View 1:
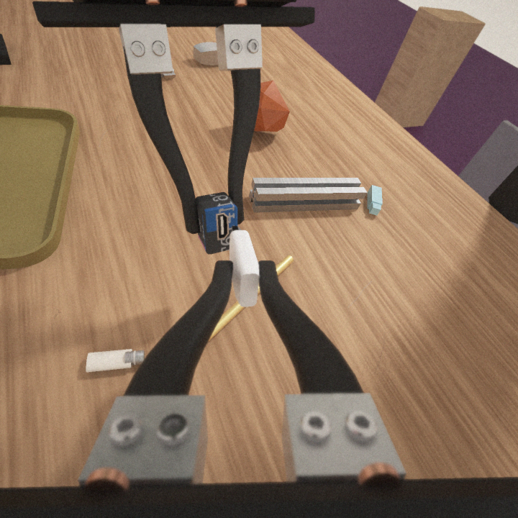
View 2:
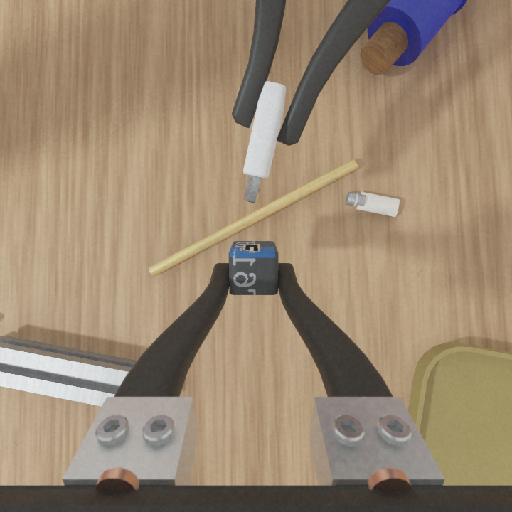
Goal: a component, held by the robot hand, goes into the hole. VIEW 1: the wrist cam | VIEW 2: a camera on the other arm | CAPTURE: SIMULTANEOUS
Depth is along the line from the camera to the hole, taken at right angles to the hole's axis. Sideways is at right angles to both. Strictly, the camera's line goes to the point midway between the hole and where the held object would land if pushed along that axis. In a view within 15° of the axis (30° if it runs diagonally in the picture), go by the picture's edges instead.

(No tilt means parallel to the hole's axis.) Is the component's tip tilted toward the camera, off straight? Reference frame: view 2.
No.
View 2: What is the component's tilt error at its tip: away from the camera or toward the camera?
The tip is off by 3° away from the camera.
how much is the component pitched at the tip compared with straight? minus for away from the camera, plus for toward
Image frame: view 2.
-3°
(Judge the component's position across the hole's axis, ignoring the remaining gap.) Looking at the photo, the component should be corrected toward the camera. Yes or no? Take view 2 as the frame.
No
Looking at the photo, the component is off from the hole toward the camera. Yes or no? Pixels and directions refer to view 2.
Yes
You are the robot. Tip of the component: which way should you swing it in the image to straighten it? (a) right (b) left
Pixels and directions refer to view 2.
a
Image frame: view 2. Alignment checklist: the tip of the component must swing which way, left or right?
right
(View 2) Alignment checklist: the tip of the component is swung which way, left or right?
left
